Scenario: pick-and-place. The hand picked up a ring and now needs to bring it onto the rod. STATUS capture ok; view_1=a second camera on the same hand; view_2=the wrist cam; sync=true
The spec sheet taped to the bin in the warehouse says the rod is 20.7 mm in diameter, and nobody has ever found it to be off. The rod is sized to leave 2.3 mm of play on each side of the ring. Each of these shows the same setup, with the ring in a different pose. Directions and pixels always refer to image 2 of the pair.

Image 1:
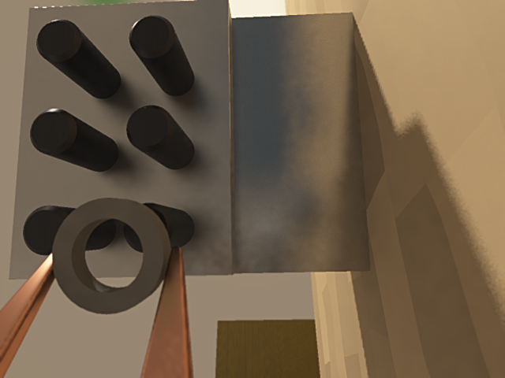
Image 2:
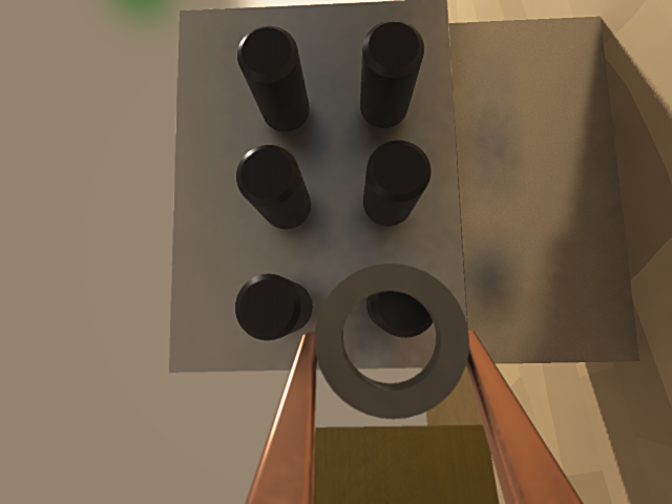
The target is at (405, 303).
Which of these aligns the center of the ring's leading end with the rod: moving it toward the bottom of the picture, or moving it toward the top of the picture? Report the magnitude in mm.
up, 9.1 mm

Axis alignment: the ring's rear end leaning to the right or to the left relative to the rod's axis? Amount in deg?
left, 2°

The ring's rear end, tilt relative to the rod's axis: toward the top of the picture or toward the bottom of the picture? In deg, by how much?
down, 4°
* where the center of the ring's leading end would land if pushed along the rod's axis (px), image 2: (385, 333)
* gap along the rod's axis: 11.0 mm

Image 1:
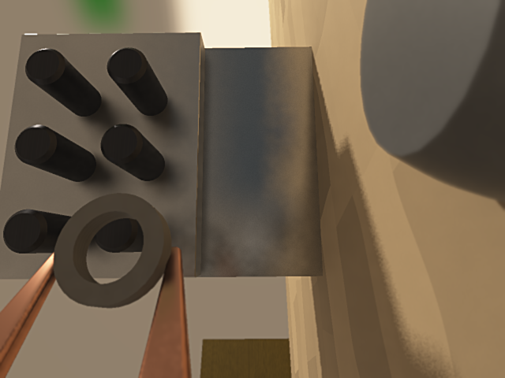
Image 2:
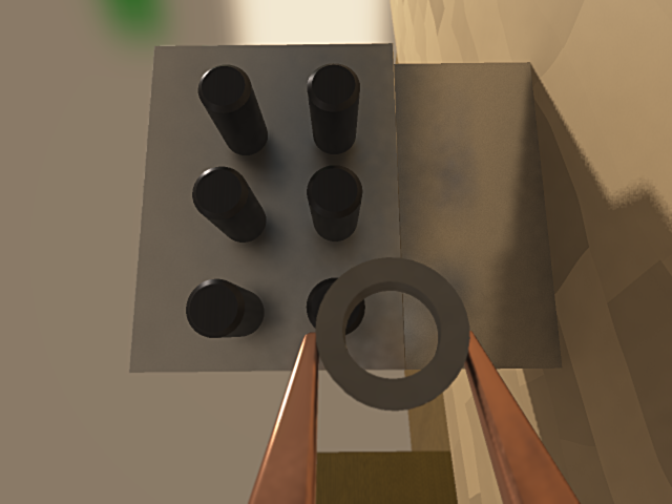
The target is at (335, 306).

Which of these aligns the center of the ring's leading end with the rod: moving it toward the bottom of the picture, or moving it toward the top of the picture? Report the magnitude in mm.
up, 9.3 mm

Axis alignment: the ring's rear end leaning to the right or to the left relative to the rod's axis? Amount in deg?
left, 6°

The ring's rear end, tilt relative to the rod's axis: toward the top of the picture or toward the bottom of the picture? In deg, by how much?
up, 13°
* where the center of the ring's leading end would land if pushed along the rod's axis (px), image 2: (380, 334)
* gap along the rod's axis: 28.8 mm

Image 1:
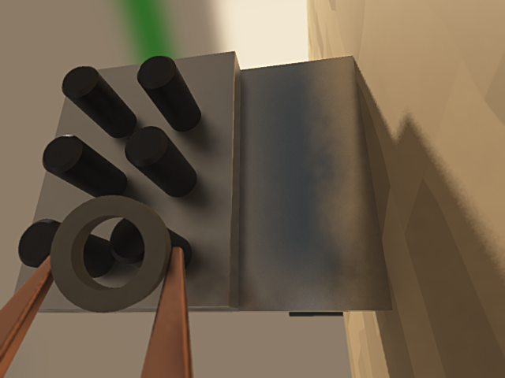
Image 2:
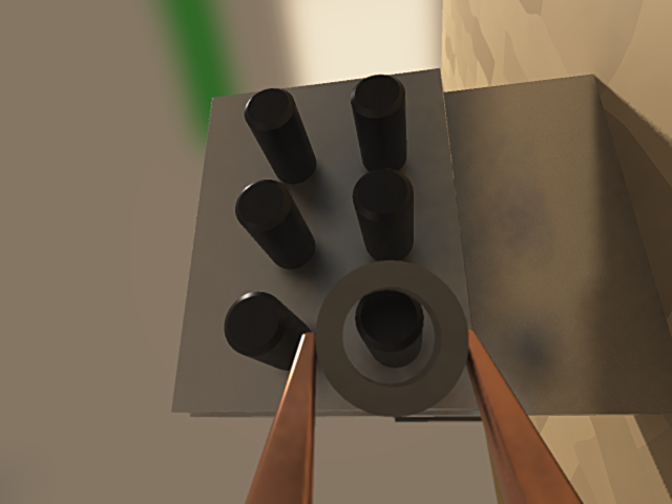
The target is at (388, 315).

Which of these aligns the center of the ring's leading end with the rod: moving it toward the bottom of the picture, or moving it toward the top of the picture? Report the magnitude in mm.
up, 7.3 mm

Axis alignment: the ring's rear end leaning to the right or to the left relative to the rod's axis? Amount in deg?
right, 9°

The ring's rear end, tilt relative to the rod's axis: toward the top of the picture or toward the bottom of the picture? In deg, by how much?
down, 11°
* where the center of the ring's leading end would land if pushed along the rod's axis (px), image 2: (389, 340)
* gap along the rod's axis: 7.4 mm

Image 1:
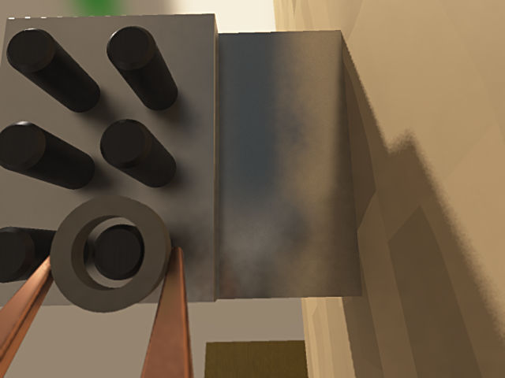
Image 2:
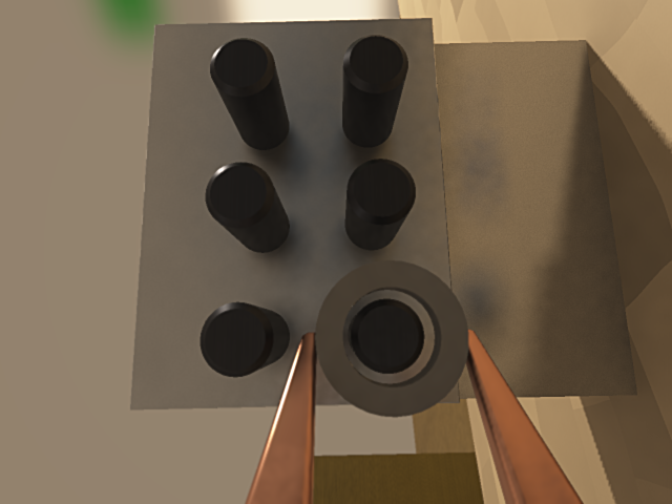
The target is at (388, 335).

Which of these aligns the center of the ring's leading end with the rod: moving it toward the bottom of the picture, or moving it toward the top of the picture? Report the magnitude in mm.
0.0 mm

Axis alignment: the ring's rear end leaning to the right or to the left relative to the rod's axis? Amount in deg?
0°

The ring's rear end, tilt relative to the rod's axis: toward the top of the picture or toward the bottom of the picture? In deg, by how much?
0°
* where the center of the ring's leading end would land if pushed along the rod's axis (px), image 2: (388, 335)
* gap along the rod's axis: 0.1 mm

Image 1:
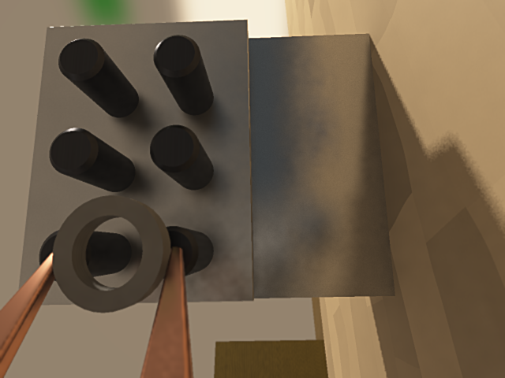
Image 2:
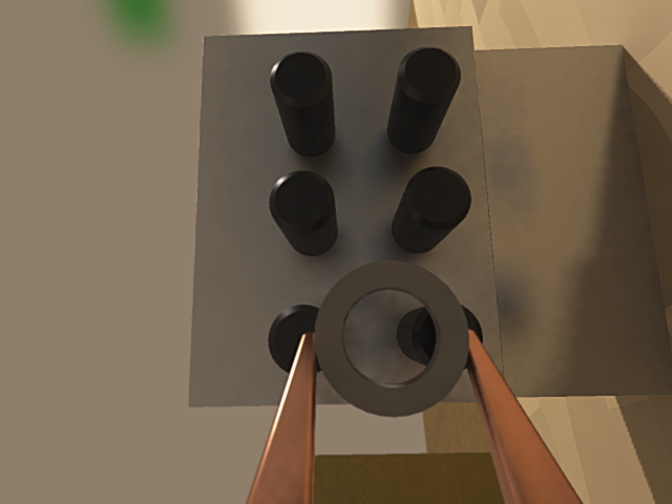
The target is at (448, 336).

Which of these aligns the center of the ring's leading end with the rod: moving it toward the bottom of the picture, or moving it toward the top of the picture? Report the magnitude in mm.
down, 0.3 mm

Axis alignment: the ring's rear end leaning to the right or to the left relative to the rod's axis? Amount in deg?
left, 4°

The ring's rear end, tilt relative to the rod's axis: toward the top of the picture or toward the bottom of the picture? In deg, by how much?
0°
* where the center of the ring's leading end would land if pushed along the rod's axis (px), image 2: (387, 335)
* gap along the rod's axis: 6.0 mm
